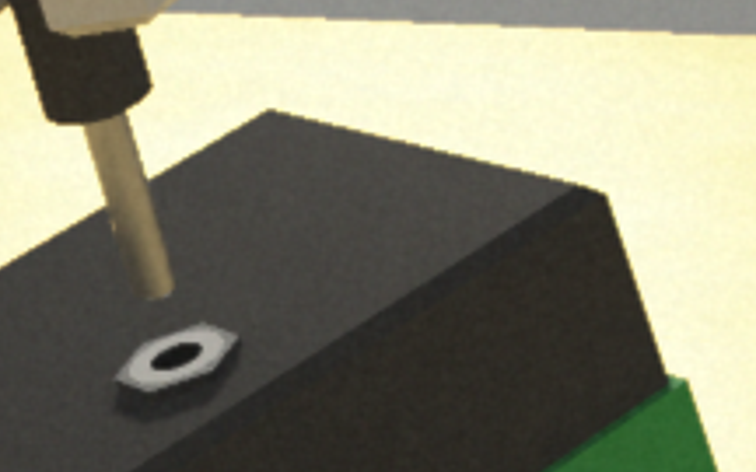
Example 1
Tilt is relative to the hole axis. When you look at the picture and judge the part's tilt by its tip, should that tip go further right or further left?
The tip should go further right.
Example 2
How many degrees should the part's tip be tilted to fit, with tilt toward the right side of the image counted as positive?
3.0°
